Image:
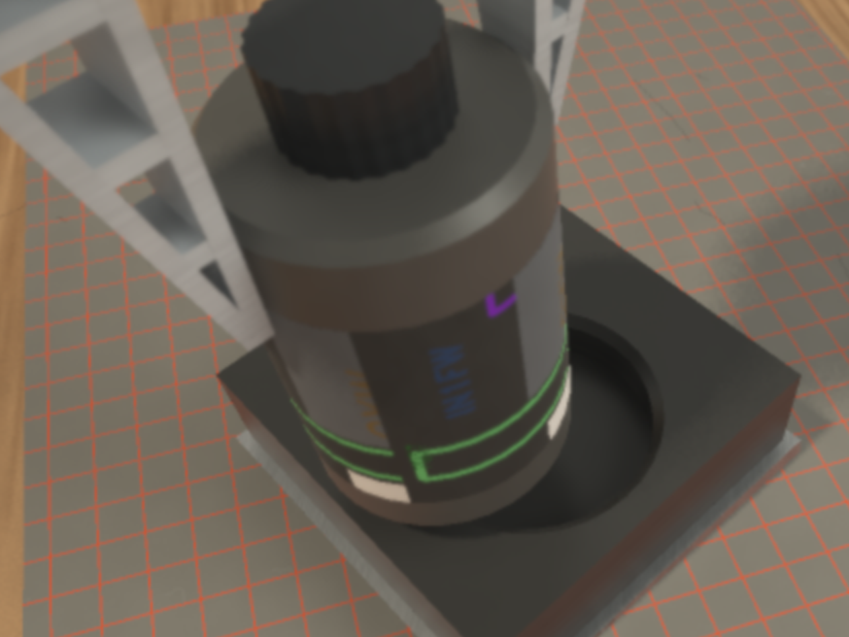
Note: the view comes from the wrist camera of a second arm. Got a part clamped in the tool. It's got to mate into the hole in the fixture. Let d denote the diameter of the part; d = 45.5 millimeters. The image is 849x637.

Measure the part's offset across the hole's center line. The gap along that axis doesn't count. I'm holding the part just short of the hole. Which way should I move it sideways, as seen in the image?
Right.
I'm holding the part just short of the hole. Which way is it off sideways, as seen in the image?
Left.
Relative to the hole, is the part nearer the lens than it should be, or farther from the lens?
Nearer
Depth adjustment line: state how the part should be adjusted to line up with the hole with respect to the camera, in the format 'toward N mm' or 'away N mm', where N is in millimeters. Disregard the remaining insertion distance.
away 3 mm
